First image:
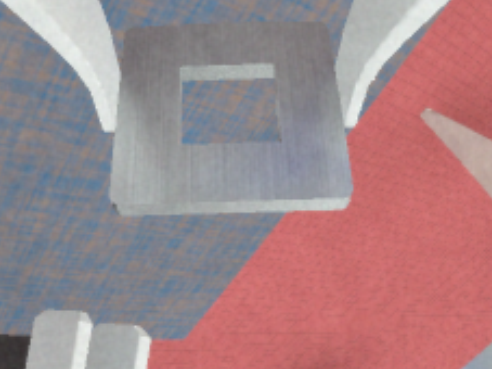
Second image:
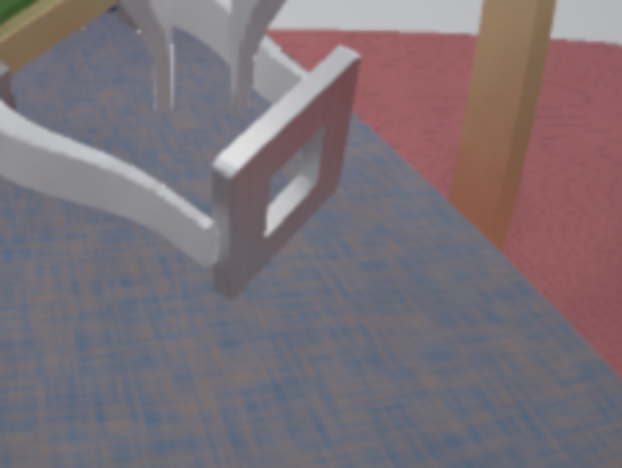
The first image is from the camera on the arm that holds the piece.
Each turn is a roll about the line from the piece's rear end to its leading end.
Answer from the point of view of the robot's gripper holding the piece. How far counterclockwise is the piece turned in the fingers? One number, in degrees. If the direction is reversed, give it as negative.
0
